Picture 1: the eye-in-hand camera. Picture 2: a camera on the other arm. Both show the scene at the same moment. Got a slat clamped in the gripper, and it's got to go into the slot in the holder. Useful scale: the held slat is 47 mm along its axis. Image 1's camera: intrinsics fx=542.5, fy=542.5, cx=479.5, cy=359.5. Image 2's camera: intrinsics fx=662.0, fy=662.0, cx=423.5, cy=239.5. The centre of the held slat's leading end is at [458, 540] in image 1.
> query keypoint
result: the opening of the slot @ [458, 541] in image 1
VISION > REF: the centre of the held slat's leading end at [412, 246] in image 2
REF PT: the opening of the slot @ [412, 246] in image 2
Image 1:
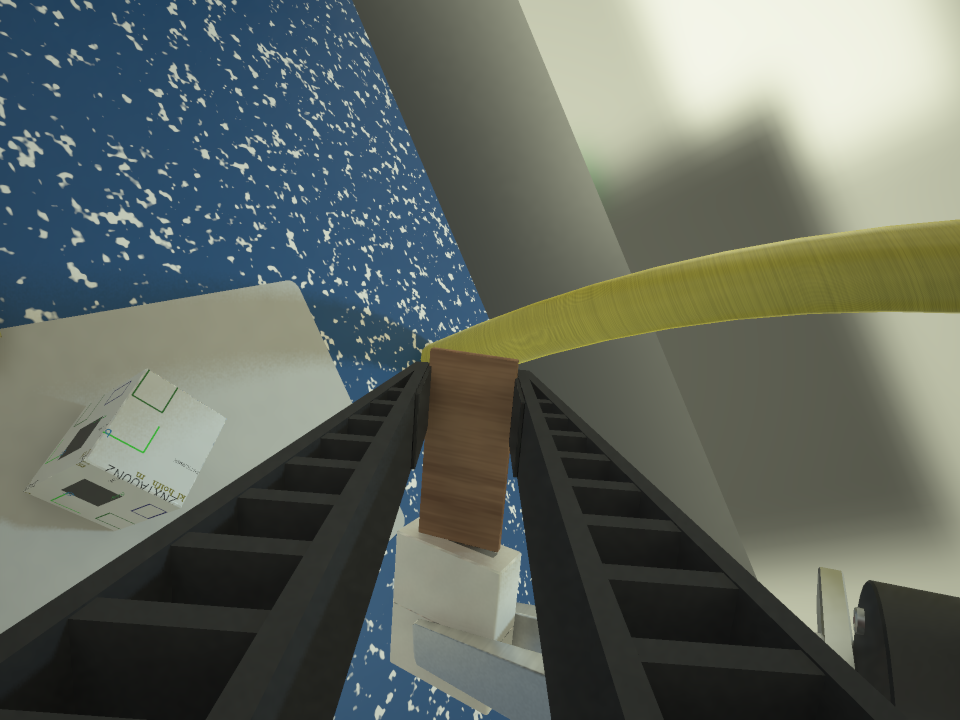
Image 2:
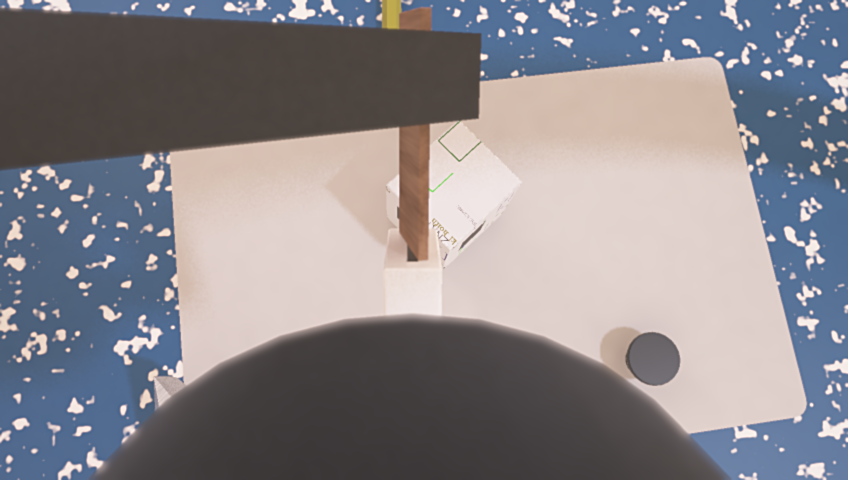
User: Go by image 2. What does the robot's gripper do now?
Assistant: Turn the slat 12 degrees clockwise, as seen from its tail end. Then slide it straight in.
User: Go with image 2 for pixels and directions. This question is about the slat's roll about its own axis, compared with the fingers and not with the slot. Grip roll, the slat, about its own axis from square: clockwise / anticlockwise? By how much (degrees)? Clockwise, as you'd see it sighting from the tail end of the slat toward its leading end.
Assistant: clockwise, 18 degrees
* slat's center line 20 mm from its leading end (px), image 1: [464, 464]
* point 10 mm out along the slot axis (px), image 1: [461, 503]
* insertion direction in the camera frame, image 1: [-0.08, 0.98, 0.20]
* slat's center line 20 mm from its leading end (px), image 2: [413, 151]
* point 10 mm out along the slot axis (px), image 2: [412, 200]
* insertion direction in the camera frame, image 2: [-0.01, 0.96, 0.28]
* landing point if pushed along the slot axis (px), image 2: [412, 246]
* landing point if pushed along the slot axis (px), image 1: [458, 541]
